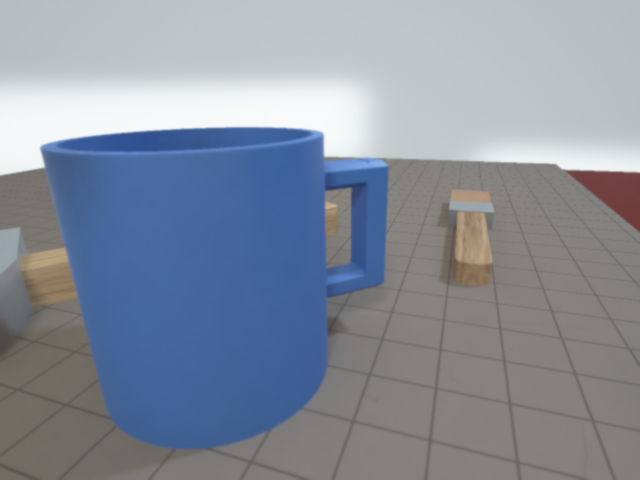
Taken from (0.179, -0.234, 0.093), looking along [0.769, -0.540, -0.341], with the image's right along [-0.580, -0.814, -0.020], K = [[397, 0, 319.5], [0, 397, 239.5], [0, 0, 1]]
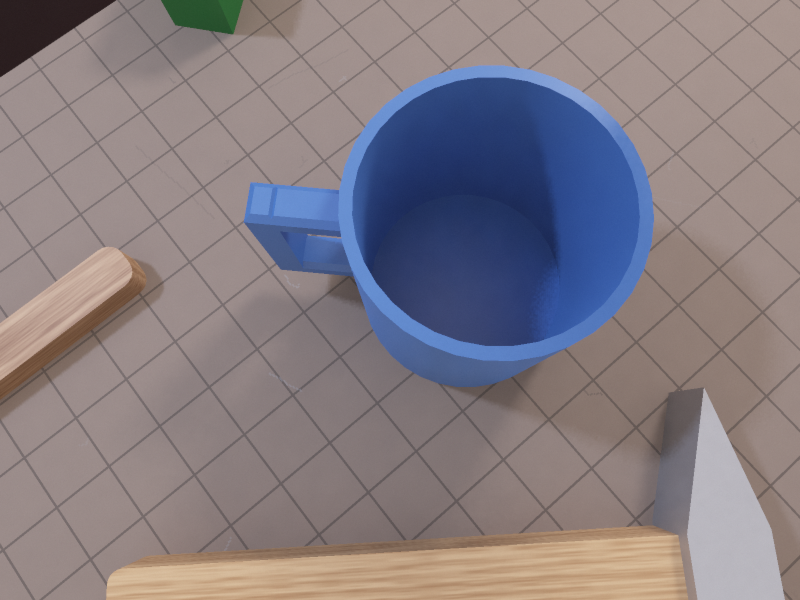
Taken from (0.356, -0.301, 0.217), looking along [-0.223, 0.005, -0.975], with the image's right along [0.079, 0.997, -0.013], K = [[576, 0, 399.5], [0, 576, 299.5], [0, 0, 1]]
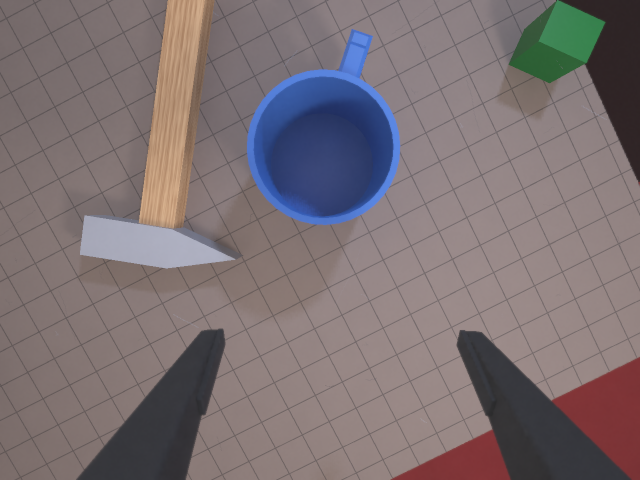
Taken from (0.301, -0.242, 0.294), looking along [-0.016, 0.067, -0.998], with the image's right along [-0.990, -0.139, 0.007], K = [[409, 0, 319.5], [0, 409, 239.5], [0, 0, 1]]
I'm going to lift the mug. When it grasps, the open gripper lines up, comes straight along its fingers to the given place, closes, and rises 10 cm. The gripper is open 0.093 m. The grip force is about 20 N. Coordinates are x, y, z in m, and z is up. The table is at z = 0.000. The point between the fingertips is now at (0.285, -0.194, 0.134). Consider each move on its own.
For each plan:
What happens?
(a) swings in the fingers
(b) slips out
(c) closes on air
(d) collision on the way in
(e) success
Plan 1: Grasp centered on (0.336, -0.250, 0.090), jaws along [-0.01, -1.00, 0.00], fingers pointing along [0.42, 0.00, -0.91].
c
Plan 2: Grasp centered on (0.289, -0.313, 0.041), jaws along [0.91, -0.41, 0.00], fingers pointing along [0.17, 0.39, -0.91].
e
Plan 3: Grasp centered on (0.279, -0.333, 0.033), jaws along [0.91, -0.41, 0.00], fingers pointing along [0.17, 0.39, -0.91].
e
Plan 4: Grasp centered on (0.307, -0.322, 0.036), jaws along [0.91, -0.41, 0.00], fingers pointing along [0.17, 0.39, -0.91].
e
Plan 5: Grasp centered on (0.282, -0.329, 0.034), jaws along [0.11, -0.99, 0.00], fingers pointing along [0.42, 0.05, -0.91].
d
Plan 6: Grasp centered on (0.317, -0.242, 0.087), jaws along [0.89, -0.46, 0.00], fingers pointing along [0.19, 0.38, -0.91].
c
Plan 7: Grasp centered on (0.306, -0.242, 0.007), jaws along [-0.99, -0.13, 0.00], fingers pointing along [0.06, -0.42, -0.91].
b
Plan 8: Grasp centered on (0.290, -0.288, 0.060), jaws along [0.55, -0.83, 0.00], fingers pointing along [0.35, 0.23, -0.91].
e
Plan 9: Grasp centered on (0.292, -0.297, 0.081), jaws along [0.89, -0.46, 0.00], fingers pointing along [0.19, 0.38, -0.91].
b
